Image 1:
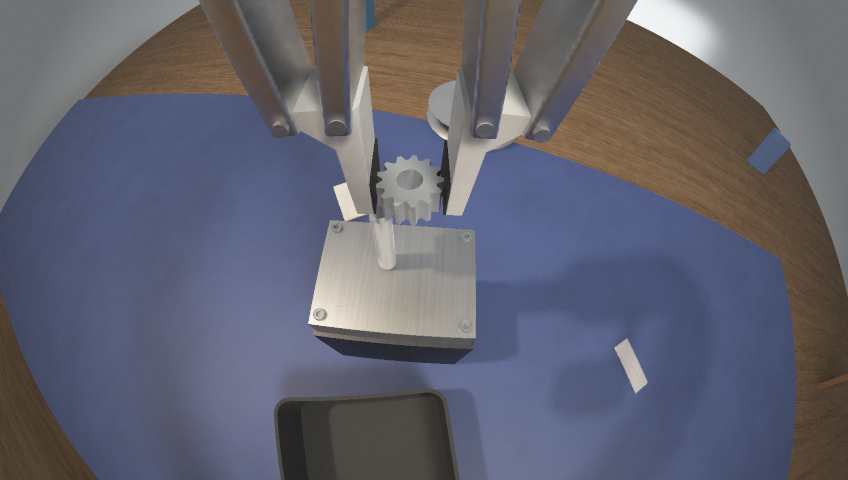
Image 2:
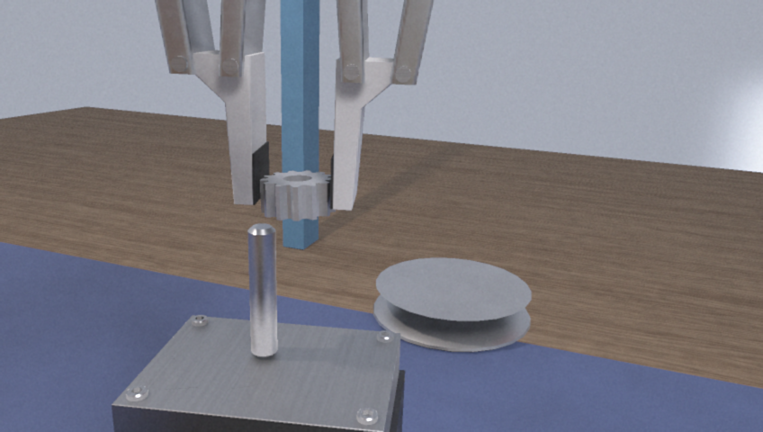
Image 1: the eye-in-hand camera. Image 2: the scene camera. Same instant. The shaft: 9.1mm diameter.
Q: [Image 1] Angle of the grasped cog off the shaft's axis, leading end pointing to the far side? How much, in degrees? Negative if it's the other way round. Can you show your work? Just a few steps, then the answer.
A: Leading end at x=410, y=198
10 mm back along its center line: x=409, y=181
If it were straight, that would be at x=410, y=181
The difference has a component of 0.5 px to the far side
At about 2.18 px/mm, that's 0.5 / 2.18 = 0.2 mm
Its back end leans asin(0.2 / 10) = 1° that way, so its leading end points to the near side
So: -1
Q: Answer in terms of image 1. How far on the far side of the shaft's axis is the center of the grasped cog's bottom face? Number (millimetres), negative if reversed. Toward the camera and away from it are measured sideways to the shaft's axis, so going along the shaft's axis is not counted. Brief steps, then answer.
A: Image 1: leading end at x=410, y=198, shaft at x=379, y=211
Image 2: leading end at x=298, y=210, shaft at x=261, y=226
Let g be the gap along the axis, d the offset away from image 1's camera, and s the offset to the right in image 1
s ≈ 12.1 mm
In image 1 it looks 3.4 mm out along the axis: 0.56 g + 0.82 d - 0.07 s = 3.4
In image 2 it looks 4.9 mm out along the axis: 0.95 g + 0.31 d - 0.04 s = 4.9
Solving: g = 5.1 mm, d = 1.7 mm
So: +1.7
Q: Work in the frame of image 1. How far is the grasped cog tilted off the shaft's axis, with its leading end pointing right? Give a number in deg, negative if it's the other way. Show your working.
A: Leading end at x=410, y=198
10 mm back along its center line: x=409, y=181
If it were straight, that would be at x=410, y=181
The difference has a component of 0.9 px left
At about 2.83 px/mm, that's 0.9 / 2.83 = 0.3 mm
Its back end leans asin(0.3 / 10) = 2° that way, so its leading end points right
So: +2
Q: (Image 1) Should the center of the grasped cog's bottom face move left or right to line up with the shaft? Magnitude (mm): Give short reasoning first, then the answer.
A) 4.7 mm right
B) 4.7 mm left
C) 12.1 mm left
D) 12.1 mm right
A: Leading end at x=410, y=198, shaft at x=379, y=211
Gap along the axis ≈ 5.2 mm
Pushed straight on, it lands at x=410, y=206
Its miss has a component of 30.9 px right
Scale that way ≈ 2.56 px/mm
Offset = 30.9 / 2.56 = 12.1 mm
So: C
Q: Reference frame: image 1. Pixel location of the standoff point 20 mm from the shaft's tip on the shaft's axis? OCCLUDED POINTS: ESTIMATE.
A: x=375, y=178
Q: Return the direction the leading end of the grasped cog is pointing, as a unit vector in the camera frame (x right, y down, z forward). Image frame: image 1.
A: [-0.01, 0.50, 0.87]
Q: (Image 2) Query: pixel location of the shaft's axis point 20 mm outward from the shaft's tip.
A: x=260, y=167
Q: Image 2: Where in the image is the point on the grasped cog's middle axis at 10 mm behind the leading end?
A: x=297, y=181
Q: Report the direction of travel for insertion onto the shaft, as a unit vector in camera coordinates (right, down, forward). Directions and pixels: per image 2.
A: [-0.04, 0.95, 0.30]
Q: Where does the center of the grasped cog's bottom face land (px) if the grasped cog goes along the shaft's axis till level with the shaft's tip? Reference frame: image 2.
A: x=298, y=225
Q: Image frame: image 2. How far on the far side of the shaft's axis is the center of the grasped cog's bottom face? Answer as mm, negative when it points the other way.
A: +0.4
